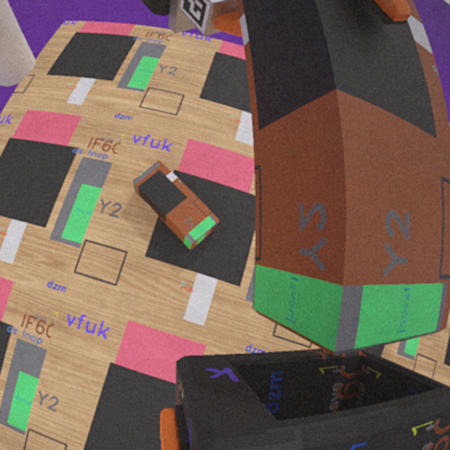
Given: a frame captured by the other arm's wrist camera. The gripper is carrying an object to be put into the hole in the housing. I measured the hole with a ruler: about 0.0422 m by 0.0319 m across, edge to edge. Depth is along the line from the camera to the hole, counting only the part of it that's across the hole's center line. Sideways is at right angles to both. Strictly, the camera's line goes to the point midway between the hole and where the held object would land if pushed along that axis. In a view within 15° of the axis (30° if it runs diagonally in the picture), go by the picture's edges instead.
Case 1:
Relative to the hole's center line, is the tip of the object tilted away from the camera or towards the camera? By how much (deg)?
Away, 5°

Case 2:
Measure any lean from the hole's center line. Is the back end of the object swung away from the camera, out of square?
No

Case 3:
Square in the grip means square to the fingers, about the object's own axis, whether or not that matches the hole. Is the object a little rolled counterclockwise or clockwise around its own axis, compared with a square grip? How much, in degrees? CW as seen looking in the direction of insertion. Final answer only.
Counterclockwise, 9°

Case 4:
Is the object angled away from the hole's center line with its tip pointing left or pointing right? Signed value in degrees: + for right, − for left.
-4

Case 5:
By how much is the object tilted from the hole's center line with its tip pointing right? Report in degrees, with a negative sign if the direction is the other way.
-4

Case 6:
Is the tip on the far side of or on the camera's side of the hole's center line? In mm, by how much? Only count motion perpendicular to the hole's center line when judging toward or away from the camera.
Camera's side, 1 mm

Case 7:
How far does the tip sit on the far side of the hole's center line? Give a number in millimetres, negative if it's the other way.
-1

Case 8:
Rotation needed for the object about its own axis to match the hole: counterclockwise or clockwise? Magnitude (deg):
Clockwise, 9°
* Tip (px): (354, 323)
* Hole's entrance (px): (334, 375)
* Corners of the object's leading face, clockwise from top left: (259, 314), (365, 306), (439, 332), (333, 355)
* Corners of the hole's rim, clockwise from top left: (232, 361), (361, 351), (438, 385), (279, 417)
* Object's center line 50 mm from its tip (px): (353, 97)
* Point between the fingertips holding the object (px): (355, 61)
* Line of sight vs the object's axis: 76°
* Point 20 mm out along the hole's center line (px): (341, 288)
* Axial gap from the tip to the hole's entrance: 13 mm
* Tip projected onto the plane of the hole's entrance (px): (347, 378)
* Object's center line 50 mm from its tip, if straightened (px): (340, 105)
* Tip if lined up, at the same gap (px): (339, 322)
